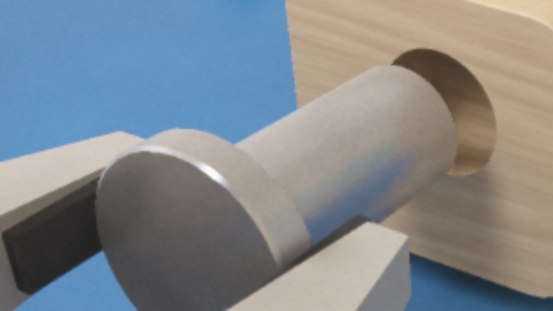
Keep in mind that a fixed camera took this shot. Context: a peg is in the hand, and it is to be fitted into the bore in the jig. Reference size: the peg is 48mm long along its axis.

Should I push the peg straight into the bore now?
No. Tilt the peg's back end 3° farther from the camera, pivoting on its tip. Move the peg 1.4 mm down in the image and 0.7 mm closer to the camera. Then push it straight in.
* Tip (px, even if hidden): [406, 124]
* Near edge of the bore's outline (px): [481, 85]
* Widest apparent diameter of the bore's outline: 139 px
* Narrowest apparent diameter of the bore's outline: 97 px
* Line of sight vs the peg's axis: 42°
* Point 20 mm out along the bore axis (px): [360, 168]
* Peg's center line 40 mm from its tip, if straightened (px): [224, 247]
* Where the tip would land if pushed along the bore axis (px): [431, 107]
